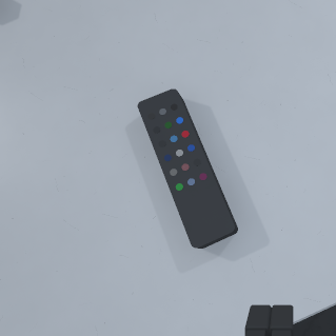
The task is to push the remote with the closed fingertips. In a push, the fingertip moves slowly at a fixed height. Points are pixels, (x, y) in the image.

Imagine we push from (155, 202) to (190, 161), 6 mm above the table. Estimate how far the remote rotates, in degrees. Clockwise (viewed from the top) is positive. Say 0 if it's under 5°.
0
